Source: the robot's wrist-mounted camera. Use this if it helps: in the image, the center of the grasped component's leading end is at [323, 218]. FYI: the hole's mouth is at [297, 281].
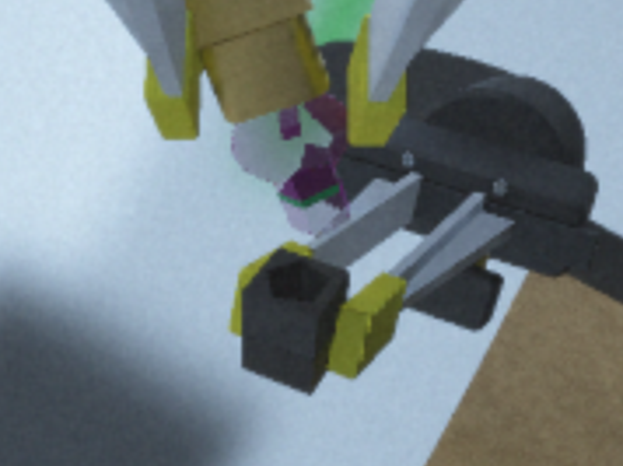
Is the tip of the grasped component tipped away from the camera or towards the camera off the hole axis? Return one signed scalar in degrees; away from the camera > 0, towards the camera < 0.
-4
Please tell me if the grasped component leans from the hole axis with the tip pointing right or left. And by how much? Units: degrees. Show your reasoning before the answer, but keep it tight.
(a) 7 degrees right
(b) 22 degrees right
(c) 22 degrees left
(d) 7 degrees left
Tip at [323, 218]
30 mm back along its center line: [273, 88]
If it were straight, that would be at [332, 87]
The difference has a component of 59.8 px left
At about 5.44 px/mm, that's 59.8 / 5.44 = 11.0 mm
Its tail end leans asin(11.0 / 30) = 22° that way, so its tip points right
Answer: b
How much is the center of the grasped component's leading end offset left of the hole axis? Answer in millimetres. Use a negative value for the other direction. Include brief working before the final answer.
Tip at [323, 218], hole at [297, 281]
Gap along the axis ≈ 15.5 mm
Pushed straight in, it lands at [318, 276]
Its miss has a component of 21.4 px right
Scale that way ≈ 4.76 px/mm
Offset = 21.4 / 4.76 = 4.5 mm
Answer: -4.5
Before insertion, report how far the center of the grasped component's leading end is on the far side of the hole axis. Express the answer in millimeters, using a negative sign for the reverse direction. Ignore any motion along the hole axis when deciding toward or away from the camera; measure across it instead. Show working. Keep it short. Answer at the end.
Tip at [323, 218], hole at [297, 281]
Gap along the axis ≈ 15.5 mm
Pushed straight in, it lands at [318, 276]
Its miss has a component of 6.1 px away from the camera
Scale that way ≈ 3.14 px/mm
Offset = 6.1 / 3.14 = 1.9 mm
Answer: +1.9
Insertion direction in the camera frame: [-0.04, 0.83, 0.56]
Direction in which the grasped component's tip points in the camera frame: [0.32, 0.83, 0.46]
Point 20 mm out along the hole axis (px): [301, 204]
